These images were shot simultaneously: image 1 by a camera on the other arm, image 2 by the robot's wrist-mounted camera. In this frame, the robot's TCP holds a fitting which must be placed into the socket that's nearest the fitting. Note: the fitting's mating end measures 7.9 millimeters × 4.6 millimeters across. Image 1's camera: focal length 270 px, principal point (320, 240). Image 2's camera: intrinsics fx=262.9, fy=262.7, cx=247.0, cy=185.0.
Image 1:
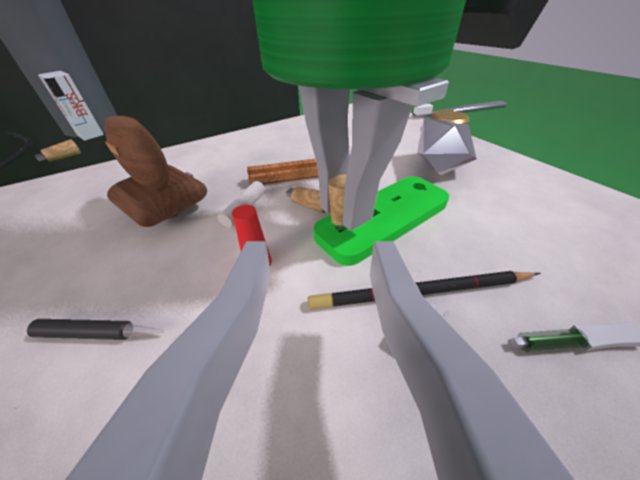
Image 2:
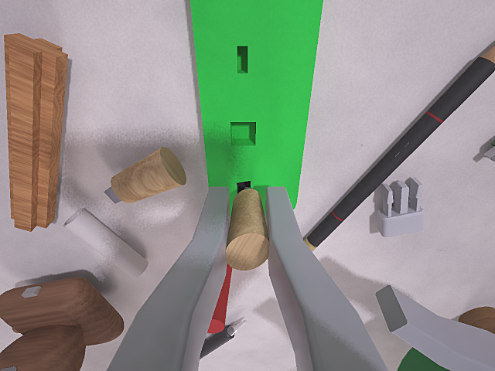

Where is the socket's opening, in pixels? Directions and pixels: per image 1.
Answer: (342, 227)

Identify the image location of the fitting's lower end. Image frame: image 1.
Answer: (342, 227)

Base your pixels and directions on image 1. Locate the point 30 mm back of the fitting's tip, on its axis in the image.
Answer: (344, 190)

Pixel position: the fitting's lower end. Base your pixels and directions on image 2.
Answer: (246, 193)

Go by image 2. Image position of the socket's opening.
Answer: (243, 189)

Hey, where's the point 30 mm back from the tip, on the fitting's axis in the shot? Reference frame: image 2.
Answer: (247, 240)

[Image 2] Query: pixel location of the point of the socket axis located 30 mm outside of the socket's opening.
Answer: (243, 235)

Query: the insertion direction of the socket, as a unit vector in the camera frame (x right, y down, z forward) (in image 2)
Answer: [0.00, -0.55, 0.83]

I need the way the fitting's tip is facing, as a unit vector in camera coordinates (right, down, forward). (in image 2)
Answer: [-0.01, -0.56, 0.83]

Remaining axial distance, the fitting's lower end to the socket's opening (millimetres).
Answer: 1 mm

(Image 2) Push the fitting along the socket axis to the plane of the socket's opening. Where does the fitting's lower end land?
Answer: (246, 191)

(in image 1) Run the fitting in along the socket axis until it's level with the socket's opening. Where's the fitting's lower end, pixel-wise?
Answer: (342, 228)

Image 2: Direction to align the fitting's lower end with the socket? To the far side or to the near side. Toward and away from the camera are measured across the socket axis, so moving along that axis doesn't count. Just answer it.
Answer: Near side

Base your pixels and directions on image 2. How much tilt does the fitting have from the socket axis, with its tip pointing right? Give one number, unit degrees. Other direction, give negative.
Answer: 0

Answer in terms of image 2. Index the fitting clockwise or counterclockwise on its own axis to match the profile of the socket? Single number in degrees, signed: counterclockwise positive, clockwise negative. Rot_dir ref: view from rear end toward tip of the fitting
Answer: 23

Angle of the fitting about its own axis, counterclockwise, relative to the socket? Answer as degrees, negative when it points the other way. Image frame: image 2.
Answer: -23

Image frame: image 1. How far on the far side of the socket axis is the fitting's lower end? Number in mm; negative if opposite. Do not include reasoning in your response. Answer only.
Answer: -2

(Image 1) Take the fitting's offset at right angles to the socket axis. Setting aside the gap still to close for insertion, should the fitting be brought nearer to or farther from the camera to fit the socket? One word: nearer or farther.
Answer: farther
